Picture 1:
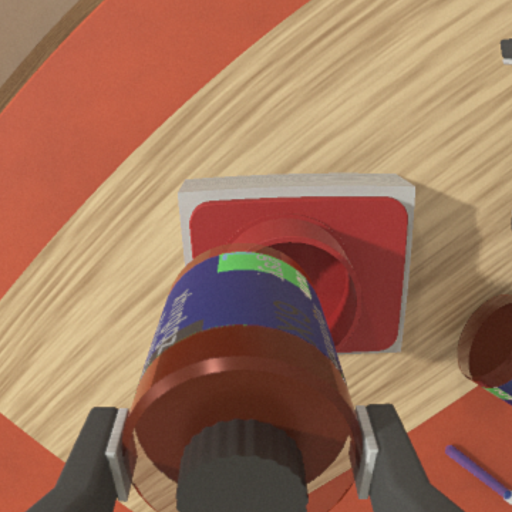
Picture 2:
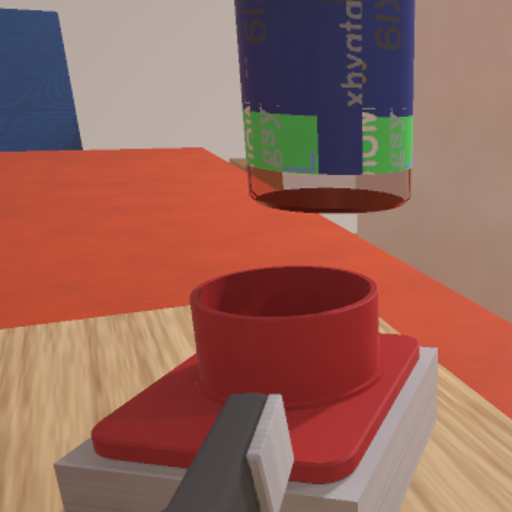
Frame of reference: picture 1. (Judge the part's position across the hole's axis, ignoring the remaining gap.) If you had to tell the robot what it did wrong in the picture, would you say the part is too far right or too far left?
I'd say it's too far left.

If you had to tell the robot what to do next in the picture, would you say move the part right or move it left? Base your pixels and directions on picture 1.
I'd say move it right.

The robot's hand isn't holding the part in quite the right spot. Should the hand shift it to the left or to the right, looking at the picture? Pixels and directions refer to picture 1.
It should shift it to the right.

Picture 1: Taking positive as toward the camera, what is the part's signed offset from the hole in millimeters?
+12 mm

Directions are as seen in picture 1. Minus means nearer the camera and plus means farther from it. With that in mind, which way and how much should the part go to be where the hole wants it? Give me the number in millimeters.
+12 mm

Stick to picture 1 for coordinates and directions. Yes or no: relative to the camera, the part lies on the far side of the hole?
No
